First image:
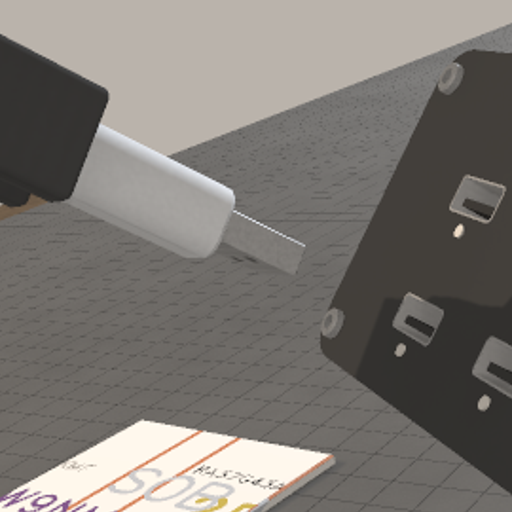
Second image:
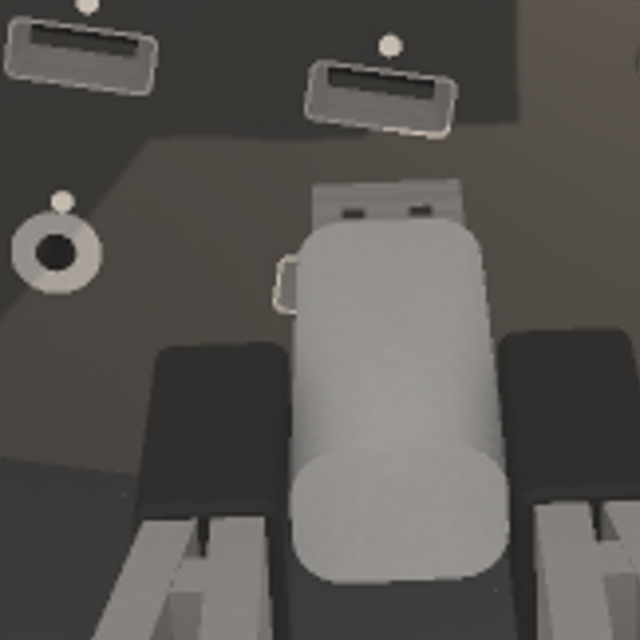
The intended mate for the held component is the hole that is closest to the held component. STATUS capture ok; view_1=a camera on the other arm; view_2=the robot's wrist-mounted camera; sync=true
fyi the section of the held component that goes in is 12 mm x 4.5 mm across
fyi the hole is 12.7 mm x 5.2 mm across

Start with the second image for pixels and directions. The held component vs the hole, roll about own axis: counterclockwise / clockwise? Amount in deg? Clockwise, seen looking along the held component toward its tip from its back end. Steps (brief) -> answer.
Across its tip, its midline runs from [313, 209] to [460, 203]
Matched to the hole, that would run from [314, 196] to [459, 216]
So it's rolled about 11° counterclockwise
Answer: 11° counterclockwise

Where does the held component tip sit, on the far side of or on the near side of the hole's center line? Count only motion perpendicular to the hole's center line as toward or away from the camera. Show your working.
The second image: tip at [387, 206], hole at [380, 99]
The first image: tip at [284, 261], hole at [417, 318]
Let g be the gap along the axis, d the offset away from the second image's camera, and s the offset to the right in the second image
s ≈ 0.2 mm
In the second image it looks 8.7 mm out along the axis: 0.4 g + 0.92 d = 8.7
In the first image it looks 20.6 mm out along the axis: 0.88 g + 0.08 d + 0.47 s = 20.6
Solving: g = 23.4 mm, d = -0.7 mm
Answer: Near side
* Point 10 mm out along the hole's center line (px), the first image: [363, 292]
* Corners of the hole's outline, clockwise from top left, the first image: [407, 294], [443, 313], [427, 344], [393, 324]
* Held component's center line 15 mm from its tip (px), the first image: [191, 216]
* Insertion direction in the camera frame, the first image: [0.81, 0.31, 0.50]
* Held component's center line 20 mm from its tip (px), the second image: [392, 326]
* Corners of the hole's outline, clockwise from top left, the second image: [315, 63], [454, 83], [444, 134], [307, 115]
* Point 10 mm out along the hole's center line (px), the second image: [382, 145]
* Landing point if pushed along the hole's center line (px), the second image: [382, 90]
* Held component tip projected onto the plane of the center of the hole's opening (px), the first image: [414, 323]
